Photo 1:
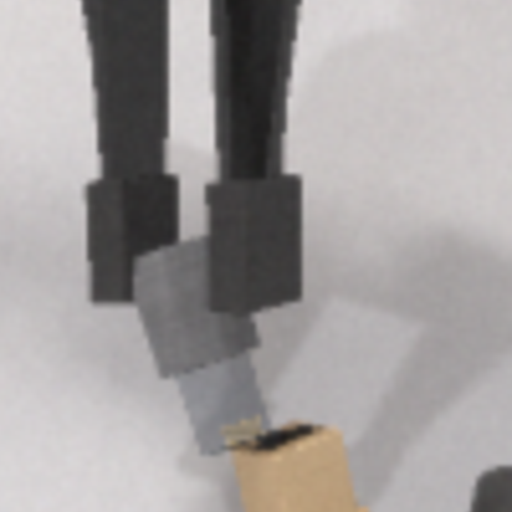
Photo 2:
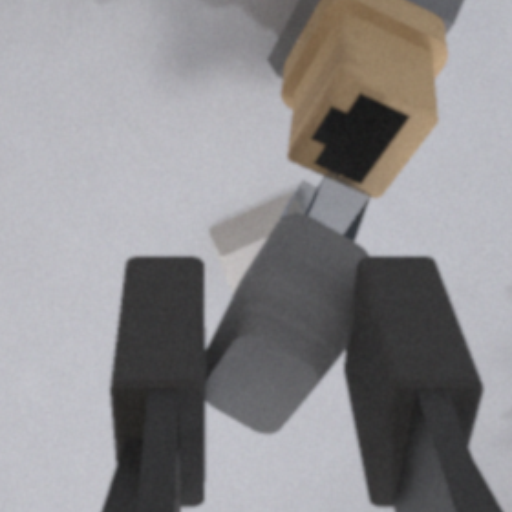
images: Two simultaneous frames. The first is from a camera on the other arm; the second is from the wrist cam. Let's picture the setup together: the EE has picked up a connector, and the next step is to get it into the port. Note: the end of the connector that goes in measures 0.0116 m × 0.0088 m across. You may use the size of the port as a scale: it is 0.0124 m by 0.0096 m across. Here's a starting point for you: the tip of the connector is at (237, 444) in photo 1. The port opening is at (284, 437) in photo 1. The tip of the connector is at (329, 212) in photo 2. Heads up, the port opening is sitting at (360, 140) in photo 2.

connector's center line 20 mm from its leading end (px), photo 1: (202, 335)
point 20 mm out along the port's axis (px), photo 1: (261, 330)
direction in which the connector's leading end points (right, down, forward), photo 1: [0.32, 0.94, 0.12]
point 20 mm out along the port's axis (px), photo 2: (358, 240)
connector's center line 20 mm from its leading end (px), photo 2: (294, 298)
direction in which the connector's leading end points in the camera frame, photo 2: [0.32, -0.60, 0.73]
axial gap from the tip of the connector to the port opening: 2.6 mm
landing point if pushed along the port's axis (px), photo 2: (329, 200)
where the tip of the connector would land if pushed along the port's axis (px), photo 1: (240, 458)
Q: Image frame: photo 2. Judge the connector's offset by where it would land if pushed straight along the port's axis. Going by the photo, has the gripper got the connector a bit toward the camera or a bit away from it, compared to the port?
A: A bit away from the camera, 10.0 mm.
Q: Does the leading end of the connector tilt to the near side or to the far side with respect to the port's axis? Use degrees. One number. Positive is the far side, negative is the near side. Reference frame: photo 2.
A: 7
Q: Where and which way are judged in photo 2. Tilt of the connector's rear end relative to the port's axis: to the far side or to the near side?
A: near side
